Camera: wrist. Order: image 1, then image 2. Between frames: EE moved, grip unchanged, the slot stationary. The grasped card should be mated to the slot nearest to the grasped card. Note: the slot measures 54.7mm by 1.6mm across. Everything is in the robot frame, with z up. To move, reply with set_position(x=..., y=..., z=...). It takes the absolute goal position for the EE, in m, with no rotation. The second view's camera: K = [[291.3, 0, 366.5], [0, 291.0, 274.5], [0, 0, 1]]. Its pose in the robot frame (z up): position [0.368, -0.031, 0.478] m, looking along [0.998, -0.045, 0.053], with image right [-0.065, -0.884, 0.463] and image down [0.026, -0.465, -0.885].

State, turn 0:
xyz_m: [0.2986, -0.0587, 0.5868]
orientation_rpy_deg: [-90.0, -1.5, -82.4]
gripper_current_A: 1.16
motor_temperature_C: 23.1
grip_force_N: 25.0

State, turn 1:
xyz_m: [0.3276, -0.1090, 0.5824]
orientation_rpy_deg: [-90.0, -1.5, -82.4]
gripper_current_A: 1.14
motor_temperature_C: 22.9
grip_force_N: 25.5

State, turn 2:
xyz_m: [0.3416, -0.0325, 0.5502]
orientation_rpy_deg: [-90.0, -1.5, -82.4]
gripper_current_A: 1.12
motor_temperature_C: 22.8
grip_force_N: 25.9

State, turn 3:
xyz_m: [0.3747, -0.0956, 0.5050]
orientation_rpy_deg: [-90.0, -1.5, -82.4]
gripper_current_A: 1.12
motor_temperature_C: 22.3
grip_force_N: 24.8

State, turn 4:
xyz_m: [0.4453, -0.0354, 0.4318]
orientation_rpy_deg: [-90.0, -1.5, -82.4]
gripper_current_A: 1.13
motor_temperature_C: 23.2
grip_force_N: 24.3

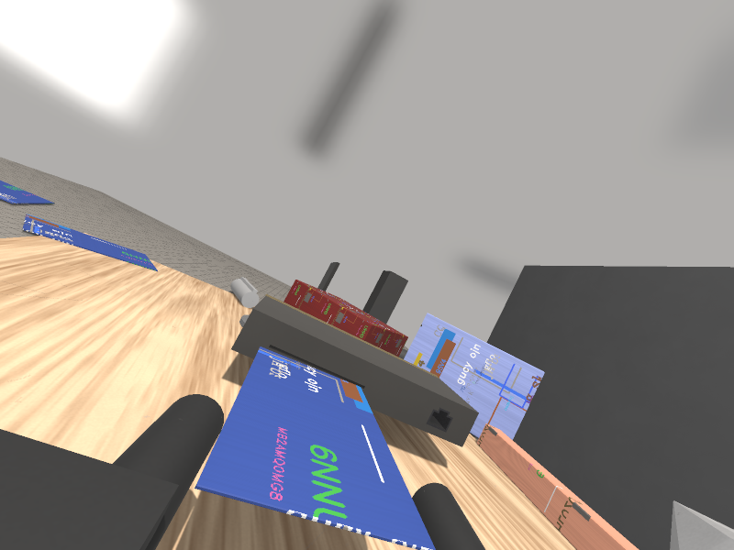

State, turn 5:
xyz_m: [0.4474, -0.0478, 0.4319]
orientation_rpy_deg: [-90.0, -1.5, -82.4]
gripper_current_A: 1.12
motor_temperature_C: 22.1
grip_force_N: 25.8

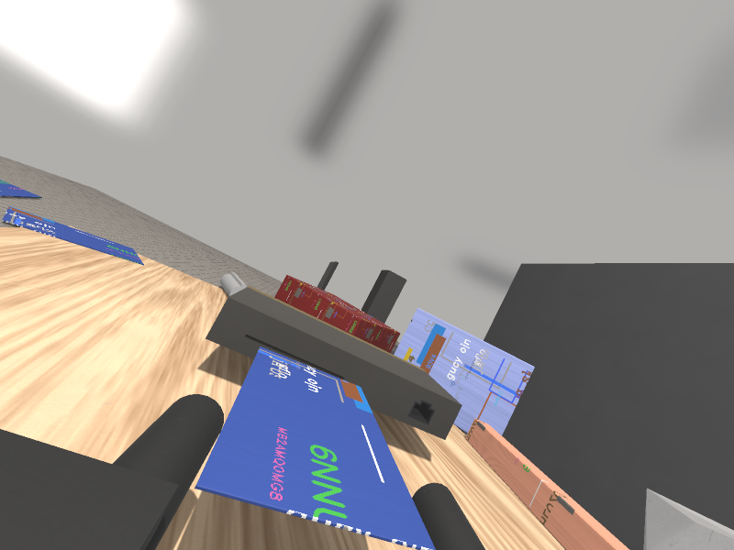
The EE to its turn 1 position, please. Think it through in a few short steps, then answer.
Now at [0.4474, -0.0478, 0.4319]
Move by [-0.1198, -0.0612, 0.1505]
x: 0.4474 - 0.1198 = 0.3276
y: -0.0478 - 0.0612 = -0.1090
z: 0.4319 + 0.1505 = 0.5824
Final answer: set_position(x=0.3276, y=-0.1090, z=0.5824)
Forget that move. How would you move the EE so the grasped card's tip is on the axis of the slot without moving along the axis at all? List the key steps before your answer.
Now at [0.4474, -0.0478, 0.4319]
Move by [-0.0014, 0.0081, -0.0005]
x: 0.4474 - 0.0014 = 0.4460
y: -0.0478 + 0.0081 = -0.0397
z: 0.4319 - 0.0005 = 0.4314
Final answer: set_position(x=0.4460, y=-0.0397, z=0.4314)
